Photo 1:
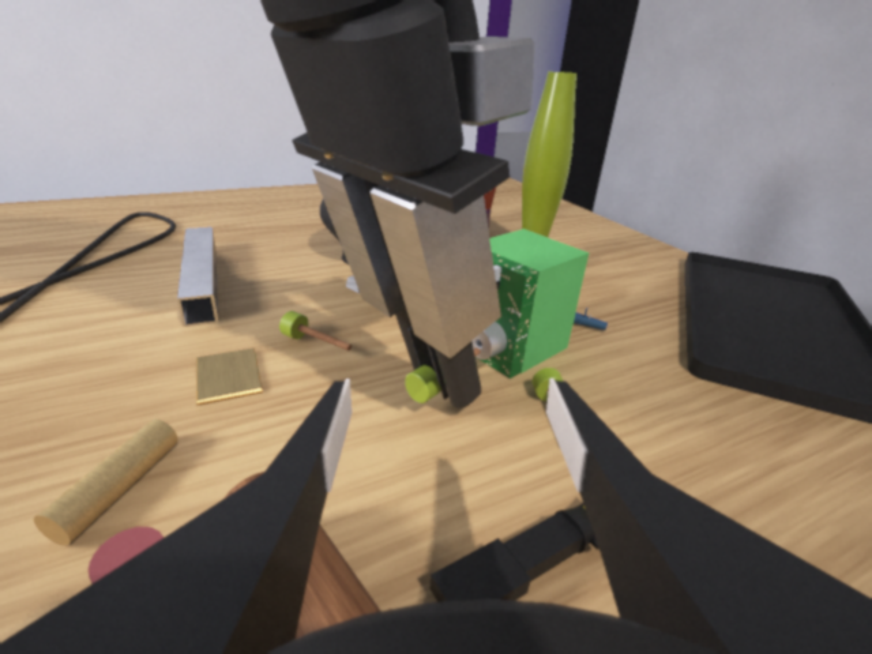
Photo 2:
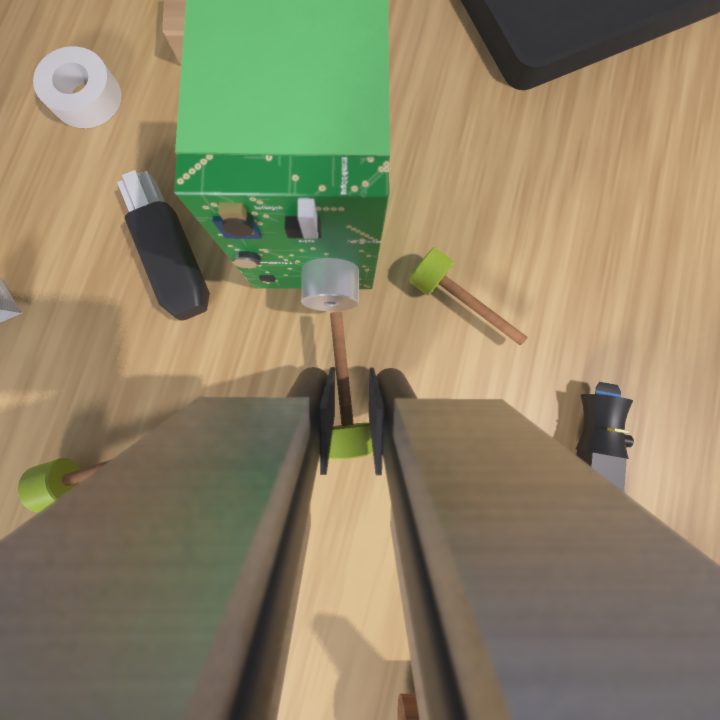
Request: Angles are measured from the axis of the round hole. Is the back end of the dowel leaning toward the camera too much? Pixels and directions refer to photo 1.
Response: Yes
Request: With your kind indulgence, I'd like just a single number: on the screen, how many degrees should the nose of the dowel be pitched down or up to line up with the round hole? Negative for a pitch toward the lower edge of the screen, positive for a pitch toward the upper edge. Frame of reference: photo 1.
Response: -4°
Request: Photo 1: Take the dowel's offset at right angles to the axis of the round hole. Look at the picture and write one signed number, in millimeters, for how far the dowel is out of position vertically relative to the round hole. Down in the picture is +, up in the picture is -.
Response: +3.3 mm
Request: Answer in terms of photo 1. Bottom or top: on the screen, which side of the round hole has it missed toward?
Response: bottom
